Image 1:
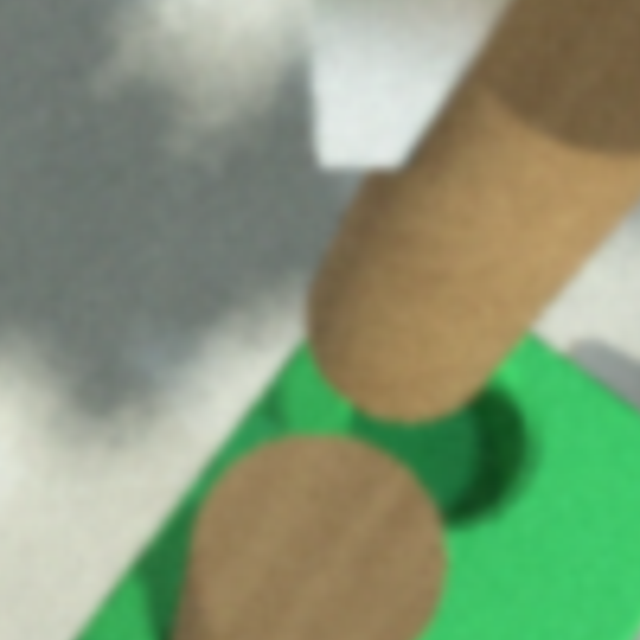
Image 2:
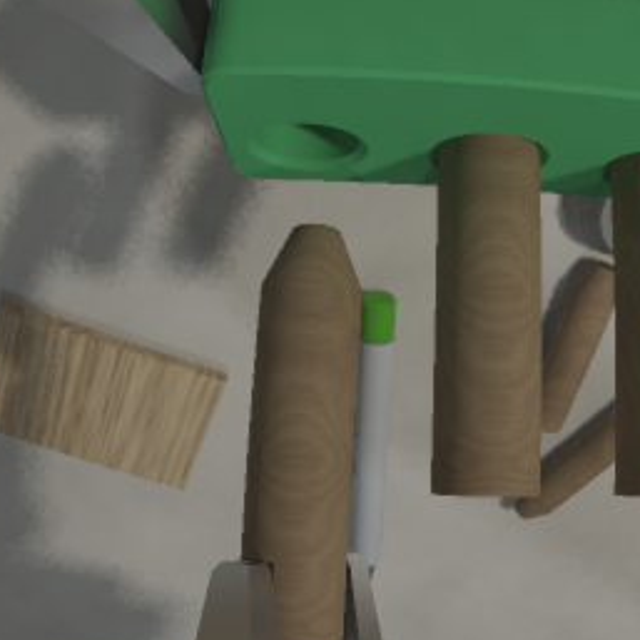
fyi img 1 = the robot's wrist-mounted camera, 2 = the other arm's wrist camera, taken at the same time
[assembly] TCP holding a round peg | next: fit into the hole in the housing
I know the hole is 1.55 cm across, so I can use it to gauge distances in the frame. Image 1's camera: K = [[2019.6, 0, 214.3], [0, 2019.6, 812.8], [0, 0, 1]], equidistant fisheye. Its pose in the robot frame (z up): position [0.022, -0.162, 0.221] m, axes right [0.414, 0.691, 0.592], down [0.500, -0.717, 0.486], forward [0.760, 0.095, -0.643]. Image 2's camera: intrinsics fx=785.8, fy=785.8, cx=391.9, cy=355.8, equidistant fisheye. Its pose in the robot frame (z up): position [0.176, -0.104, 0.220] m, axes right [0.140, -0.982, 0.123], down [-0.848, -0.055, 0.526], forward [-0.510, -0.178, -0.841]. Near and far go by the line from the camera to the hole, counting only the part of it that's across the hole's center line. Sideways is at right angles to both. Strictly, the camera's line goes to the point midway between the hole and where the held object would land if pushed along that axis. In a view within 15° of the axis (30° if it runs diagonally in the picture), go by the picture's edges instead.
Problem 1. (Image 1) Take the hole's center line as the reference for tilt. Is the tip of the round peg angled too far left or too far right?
Too far left
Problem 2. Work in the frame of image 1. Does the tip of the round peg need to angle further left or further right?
Further right
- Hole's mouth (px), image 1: (441, 430)
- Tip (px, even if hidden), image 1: (379, 359)
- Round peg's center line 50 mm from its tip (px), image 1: (542, 111)
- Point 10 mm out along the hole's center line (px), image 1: (461, 398)
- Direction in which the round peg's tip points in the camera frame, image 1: [-0.11, 0.07, 0.99]
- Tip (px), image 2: (316, 232)
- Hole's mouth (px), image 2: (307, 148)
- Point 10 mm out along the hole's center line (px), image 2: (303, 212)
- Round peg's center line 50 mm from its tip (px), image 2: (293, 568)
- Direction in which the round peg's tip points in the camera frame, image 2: [0.05, -0.98, 0.19]
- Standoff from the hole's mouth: 1.1 cm
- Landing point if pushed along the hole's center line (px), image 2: (320, 166)
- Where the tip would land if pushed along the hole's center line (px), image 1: (363, 397)
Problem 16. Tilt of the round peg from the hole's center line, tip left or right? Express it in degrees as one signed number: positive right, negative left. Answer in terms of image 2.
1.6
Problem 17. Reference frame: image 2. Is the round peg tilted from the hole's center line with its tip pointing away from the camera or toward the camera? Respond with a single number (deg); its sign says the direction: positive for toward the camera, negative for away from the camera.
-2.8
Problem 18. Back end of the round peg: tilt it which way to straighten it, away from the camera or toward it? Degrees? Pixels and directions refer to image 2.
Away from the camera, 2.8°
